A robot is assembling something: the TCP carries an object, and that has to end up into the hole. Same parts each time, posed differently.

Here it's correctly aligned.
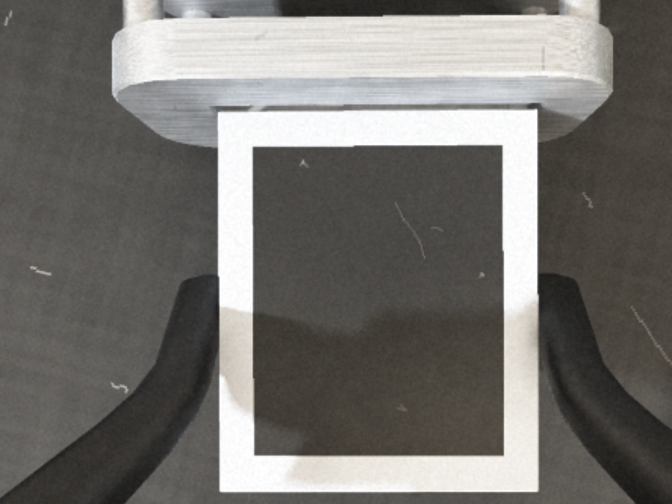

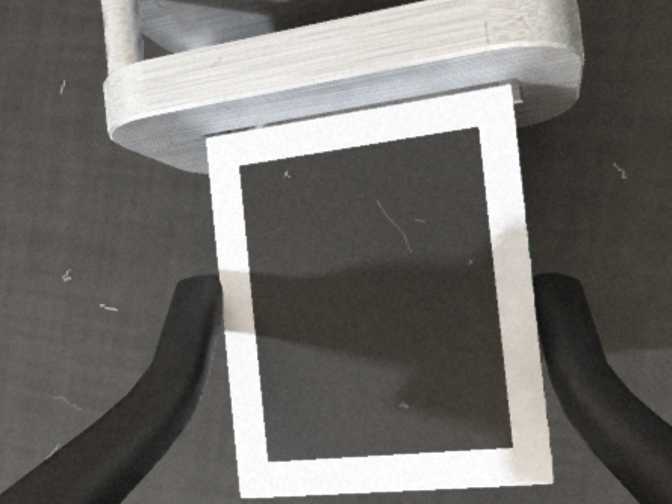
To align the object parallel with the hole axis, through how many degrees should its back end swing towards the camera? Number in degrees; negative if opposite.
0

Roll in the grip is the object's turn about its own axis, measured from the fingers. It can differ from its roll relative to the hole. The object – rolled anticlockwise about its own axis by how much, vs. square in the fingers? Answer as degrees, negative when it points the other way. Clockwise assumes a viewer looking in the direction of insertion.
13

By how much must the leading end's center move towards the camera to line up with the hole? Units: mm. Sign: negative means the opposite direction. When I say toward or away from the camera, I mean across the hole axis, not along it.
-0.4

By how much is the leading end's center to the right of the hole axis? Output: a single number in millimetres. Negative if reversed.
-0.4
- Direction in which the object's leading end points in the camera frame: [-0.10, -0.99, 0.03]

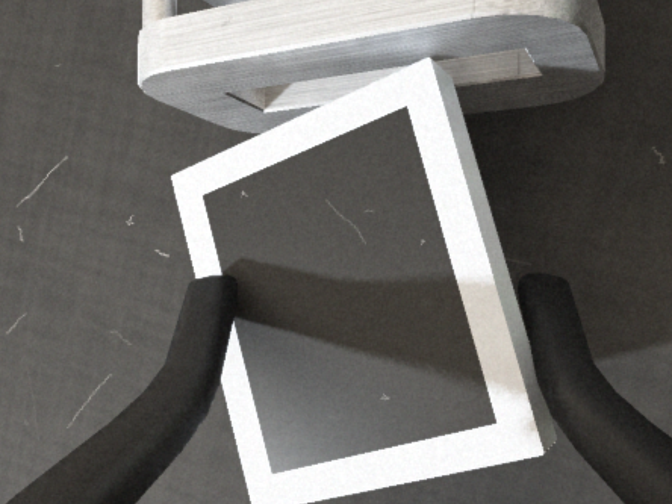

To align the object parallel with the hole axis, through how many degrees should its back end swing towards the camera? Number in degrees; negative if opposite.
-6

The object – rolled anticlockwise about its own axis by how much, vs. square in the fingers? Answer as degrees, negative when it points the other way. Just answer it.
25

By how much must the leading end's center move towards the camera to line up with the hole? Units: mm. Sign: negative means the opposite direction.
0.8

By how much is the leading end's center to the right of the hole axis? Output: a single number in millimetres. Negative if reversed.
-10.6
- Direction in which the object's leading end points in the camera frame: [-0.26, -0.96, 0.10]

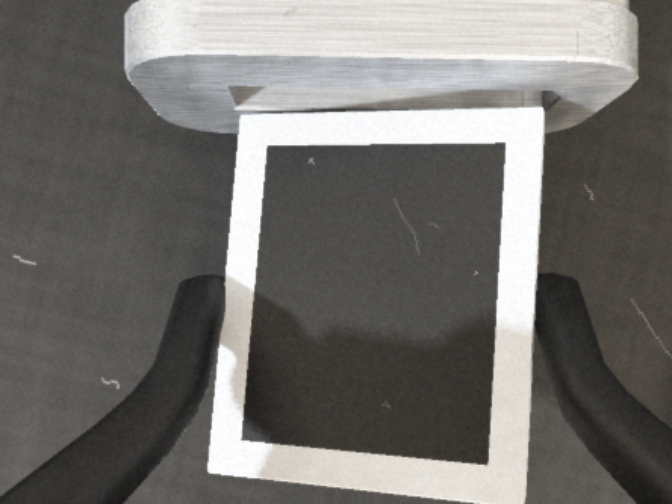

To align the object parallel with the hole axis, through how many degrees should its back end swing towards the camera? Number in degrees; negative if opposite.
-6

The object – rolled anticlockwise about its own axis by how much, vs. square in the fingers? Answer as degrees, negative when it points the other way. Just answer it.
13

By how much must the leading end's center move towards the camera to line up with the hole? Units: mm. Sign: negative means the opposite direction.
4.9

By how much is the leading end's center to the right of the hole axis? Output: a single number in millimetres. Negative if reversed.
-0.6
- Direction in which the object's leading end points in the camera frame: [0.07, -0.99, 0.09]

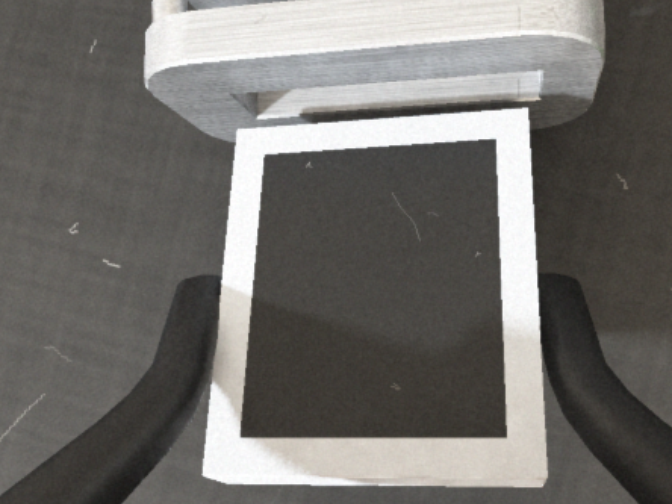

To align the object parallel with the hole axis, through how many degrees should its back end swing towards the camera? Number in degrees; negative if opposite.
-15

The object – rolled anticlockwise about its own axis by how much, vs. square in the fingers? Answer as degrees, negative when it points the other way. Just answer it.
9

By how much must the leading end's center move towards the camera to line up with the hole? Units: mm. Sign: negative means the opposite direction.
2.5

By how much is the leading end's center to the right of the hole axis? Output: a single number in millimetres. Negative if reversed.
-0.7
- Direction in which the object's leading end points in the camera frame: [0.03, -0.94, 0.33]

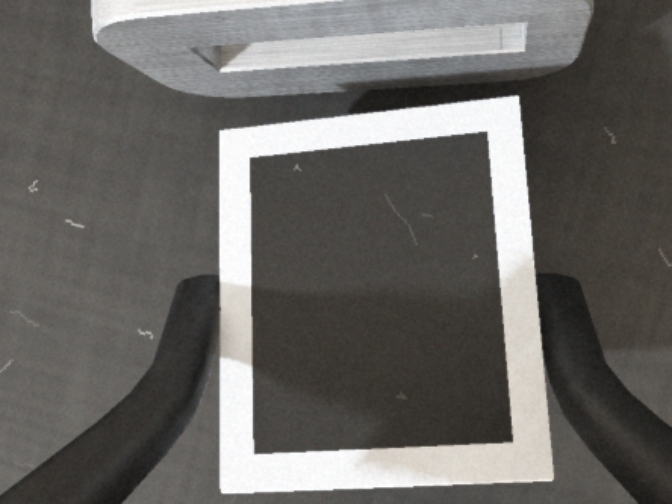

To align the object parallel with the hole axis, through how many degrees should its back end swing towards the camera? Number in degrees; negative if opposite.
-13

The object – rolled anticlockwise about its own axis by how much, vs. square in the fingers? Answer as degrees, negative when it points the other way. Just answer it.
8

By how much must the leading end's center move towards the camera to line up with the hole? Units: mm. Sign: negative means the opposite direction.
6.9

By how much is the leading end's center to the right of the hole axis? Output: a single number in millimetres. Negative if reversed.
1.5
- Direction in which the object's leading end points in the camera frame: [-0.04, -0.98, 0.20]

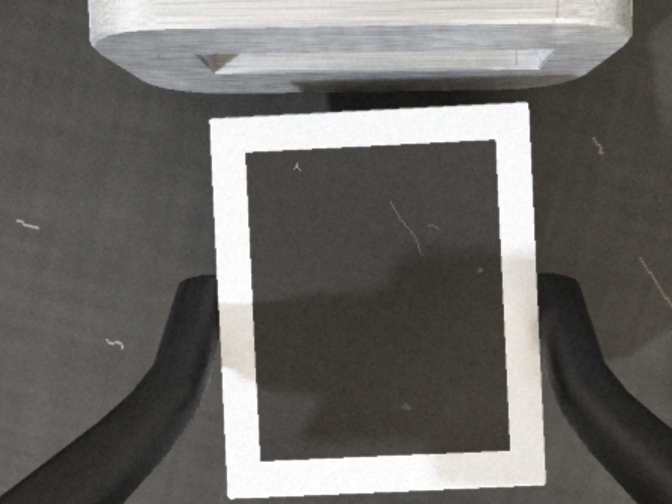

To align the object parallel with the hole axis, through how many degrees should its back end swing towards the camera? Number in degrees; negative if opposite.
-6

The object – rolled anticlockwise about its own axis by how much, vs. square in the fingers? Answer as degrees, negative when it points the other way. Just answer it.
0

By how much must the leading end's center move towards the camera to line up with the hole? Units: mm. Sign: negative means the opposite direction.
6.3

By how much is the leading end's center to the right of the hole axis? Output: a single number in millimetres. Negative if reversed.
-1.2
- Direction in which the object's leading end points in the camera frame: [-0.05, -1.00, -0.01]

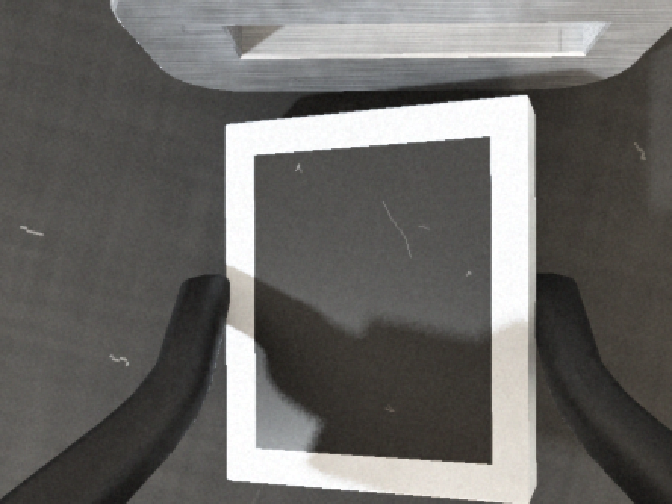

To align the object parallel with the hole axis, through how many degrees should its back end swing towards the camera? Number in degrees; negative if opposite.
0

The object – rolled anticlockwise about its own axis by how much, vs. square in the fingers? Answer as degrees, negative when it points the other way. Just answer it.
18

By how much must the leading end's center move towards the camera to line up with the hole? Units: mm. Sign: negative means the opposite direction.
12.9

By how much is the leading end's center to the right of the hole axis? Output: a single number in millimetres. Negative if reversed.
-5.2
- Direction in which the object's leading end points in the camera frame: [0.00, -1.00, -0.01]
